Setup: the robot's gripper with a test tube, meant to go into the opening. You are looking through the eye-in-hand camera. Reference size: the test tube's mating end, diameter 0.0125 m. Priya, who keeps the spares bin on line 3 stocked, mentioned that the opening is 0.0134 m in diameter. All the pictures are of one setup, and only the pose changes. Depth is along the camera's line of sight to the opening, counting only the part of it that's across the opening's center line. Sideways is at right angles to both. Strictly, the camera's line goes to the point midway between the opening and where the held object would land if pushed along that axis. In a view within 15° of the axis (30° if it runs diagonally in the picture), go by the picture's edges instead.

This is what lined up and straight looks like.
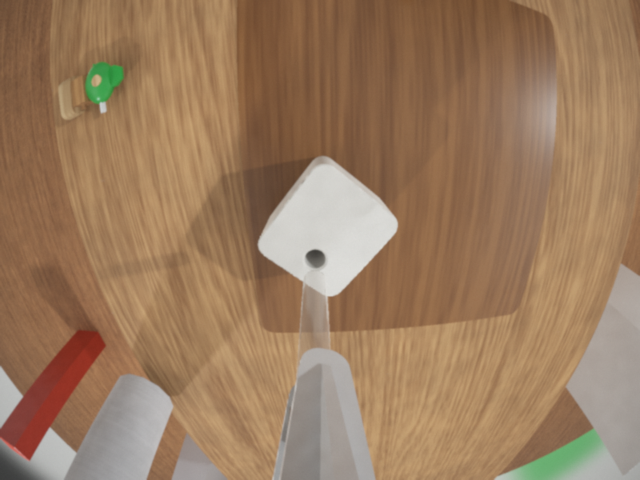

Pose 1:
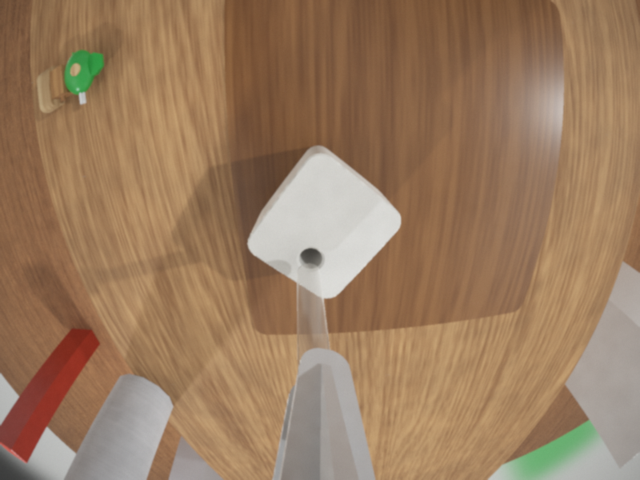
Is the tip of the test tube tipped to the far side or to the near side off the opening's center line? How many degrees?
2° to the near side
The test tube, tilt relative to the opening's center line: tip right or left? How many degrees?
2° left
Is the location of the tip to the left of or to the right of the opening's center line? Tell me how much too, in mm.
1 mm left
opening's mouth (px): (310, 259)

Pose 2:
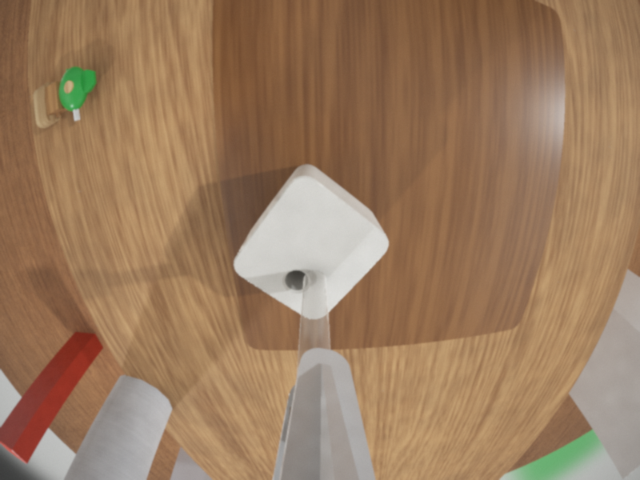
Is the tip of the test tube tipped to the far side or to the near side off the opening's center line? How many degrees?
0°
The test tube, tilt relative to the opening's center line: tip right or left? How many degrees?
0°
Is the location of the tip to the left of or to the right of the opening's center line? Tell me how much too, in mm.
10 mm right
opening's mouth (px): (296, 281)

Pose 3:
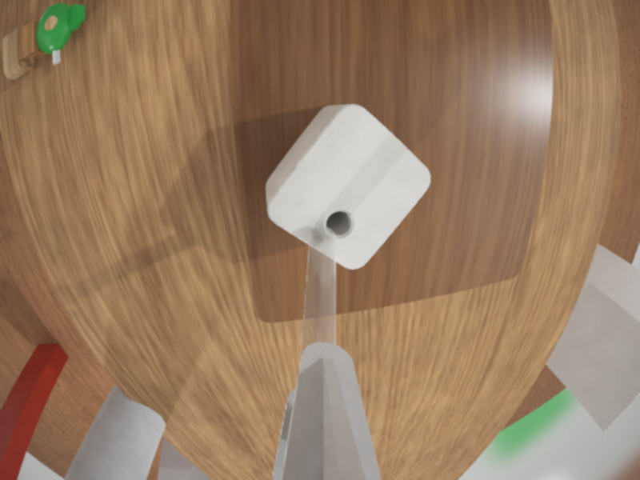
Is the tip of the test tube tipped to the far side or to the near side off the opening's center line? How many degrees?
10° to the near side
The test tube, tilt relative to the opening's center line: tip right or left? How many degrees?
19° right
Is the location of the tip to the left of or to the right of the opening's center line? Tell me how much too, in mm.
10 mm left
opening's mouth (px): (339, 224)

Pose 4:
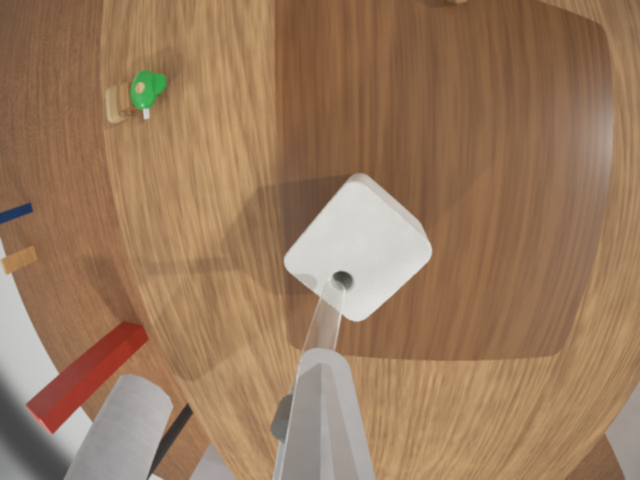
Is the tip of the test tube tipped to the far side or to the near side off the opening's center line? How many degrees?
2° to the far side
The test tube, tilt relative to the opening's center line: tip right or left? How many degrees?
2° left
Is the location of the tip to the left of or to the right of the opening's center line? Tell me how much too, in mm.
3 mm left
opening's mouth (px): (341, 282)
